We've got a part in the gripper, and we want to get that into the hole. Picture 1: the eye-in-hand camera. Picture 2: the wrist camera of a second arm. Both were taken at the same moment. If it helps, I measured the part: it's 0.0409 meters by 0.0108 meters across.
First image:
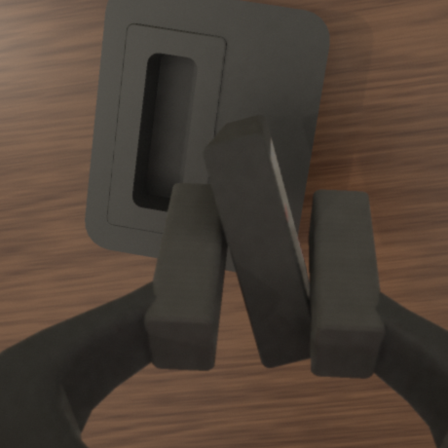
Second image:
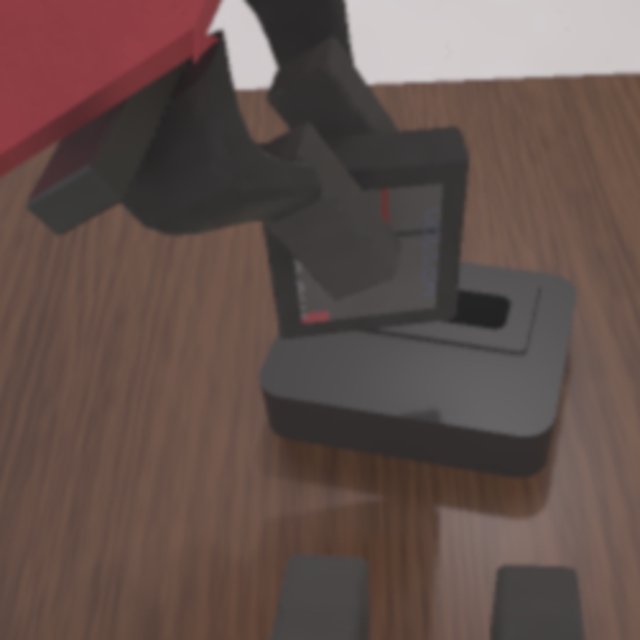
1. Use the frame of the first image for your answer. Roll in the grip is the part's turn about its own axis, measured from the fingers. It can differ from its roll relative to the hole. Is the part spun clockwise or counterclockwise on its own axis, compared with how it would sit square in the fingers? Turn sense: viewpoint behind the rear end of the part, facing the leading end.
counterclockwise
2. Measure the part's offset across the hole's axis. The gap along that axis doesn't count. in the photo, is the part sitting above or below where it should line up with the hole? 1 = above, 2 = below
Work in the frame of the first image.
2
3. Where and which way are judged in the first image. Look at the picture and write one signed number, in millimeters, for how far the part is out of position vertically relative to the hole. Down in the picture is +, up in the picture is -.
+12 mm
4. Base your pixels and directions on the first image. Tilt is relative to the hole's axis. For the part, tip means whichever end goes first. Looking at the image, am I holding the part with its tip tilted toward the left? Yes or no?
Yes
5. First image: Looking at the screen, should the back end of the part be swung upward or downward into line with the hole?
downward
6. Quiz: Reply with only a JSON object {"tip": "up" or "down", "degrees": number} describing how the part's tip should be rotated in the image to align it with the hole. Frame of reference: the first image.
{"tip": "up", "degrees": 3}
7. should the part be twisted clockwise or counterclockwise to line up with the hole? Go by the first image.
clockwise
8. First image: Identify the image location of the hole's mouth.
[164, 134]
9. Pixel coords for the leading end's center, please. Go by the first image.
[265, 200]
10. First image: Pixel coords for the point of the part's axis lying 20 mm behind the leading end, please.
[264, 220]
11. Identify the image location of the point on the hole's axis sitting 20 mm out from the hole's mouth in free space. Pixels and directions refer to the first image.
[143, 146]
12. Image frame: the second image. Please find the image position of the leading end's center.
[366, 313]
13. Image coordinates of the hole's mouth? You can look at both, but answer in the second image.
[428, 302]
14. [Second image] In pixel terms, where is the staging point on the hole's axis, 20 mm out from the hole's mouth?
[428, 240]
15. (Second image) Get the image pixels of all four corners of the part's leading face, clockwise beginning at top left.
[277, 308], [446, 289], [454, 319], [281, 339]
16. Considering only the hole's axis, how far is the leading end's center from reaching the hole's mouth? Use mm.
22 mm
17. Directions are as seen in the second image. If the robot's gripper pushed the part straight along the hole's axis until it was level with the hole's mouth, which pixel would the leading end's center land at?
[371, 379]
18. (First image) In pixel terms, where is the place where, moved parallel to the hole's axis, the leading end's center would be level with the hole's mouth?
[272, 179]
